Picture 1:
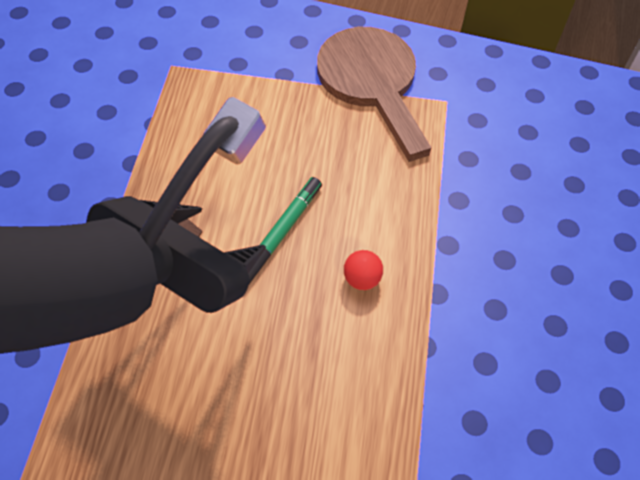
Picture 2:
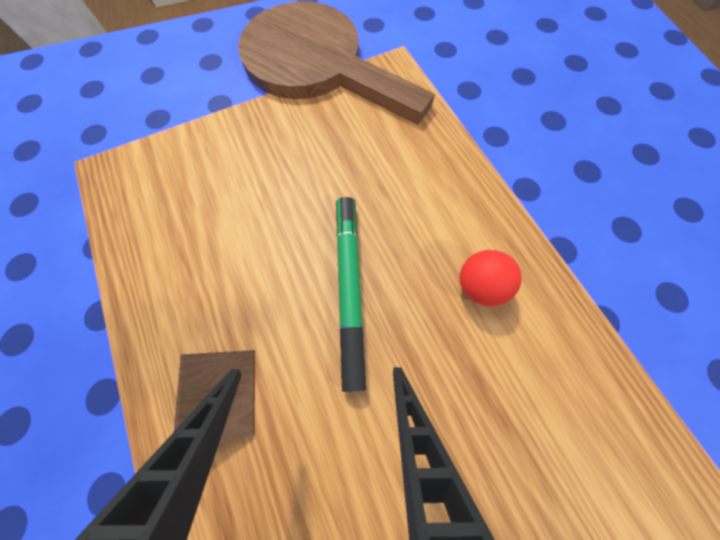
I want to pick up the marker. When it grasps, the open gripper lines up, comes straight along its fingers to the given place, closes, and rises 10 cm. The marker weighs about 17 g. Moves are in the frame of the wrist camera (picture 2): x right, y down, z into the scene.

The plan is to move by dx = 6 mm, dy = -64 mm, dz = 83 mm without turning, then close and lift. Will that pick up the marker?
No

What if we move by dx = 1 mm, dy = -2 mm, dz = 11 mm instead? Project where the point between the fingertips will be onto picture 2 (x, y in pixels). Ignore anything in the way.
[322, 360]

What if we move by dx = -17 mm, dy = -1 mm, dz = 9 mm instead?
[282, 363]

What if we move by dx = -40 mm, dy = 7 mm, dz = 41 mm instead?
[258, 358]

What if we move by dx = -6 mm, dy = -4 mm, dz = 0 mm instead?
[303, 361]

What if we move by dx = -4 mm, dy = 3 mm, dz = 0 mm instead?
[308, 378]

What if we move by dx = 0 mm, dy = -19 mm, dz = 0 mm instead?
[316, 329]

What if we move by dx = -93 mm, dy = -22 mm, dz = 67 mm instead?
[194, 303]

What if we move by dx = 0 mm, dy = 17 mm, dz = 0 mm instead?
[316, 408]
